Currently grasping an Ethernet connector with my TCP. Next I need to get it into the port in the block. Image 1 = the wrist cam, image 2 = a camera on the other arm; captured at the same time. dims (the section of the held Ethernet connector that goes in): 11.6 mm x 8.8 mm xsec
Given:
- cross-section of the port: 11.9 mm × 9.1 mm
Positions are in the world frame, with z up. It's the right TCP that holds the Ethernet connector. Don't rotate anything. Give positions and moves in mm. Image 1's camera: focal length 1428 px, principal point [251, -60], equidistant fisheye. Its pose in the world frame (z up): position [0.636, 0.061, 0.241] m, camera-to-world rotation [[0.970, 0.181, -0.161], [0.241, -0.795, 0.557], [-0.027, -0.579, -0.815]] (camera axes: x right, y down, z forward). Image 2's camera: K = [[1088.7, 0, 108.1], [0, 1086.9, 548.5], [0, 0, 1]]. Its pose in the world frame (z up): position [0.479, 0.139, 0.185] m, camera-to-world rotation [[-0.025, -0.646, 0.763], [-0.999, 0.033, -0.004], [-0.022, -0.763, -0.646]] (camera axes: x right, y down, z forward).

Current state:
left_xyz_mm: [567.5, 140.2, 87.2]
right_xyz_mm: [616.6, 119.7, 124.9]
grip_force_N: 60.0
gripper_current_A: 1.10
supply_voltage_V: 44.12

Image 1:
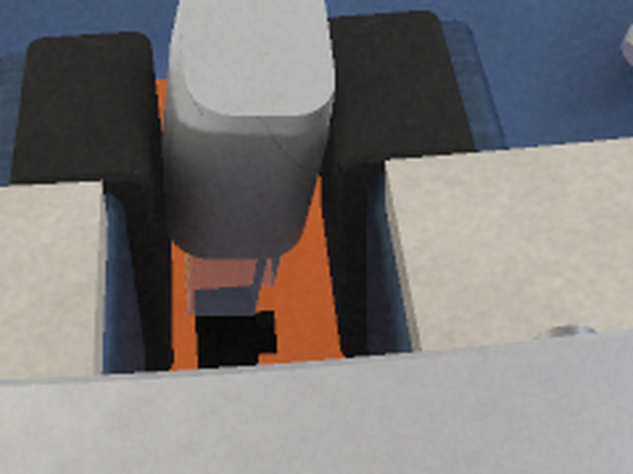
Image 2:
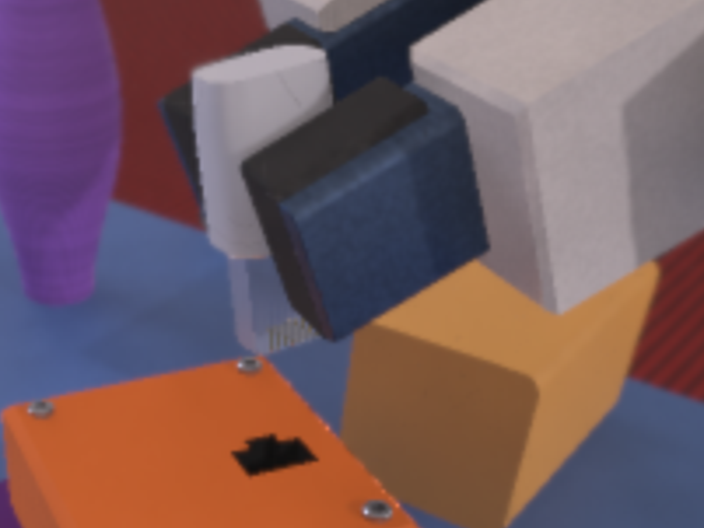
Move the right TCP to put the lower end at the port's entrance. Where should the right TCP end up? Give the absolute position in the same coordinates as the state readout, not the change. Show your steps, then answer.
Now at [616.6, 119.7, 124.9]
Move by [0.1, -0.1, -20.6]
x: 616.6 + 0.1 = 616.7
y: 119.7 - 0.1 = 119.6
z: 124.9 - 20.6 = 104.3
Final answer: [616.7, 119.6, 104.3]
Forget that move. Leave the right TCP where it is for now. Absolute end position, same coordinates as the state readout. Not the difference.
[616.6, 119.7, 124.9]
